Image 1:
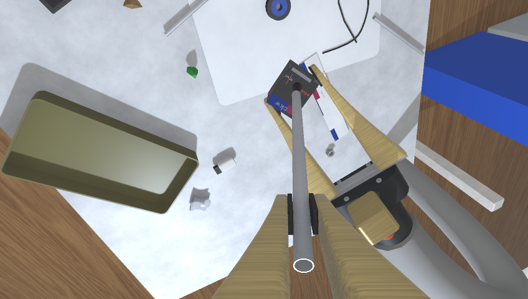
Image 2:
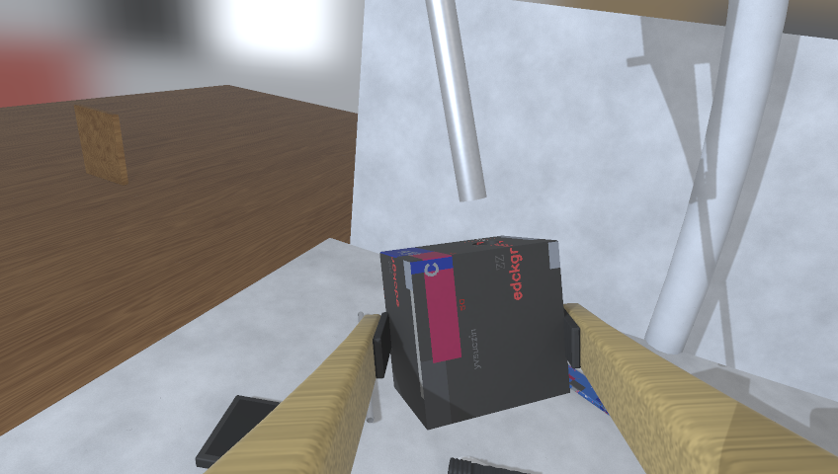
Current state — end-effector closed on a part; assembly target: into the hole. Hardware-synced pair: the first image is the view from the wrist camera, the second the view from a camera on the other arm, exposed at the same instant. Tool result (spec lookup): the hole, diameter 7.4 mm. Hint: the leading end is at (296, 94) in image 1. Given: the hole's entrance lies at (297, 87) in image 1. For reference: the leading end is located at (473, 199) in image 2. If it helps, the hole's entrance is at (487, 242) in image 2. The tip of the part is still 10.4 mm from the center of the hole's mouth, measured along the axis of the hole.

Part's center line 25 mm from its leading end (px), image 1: (296, 107)
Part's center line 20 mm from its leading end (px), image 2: (458, 110)
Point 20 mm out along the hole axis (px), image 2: (480, 156)
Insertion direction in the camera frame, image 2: [0.10, 0.99, 0.08]
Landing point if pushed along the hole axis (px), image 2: (477, 244)
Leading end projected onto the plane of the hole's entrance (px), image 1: (295, 91)
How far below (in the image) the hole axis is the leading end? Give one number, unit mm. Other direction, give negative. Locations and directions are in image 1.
3
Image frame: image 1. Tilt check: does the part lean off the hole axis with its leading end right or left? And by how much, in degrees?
Right, 1.3°
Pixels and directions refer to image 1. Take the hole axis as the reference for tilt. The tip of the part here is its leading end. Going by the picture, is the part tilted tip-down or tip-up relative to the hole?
tip-up
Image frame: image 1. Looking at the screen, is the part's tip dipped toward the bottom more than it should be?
No
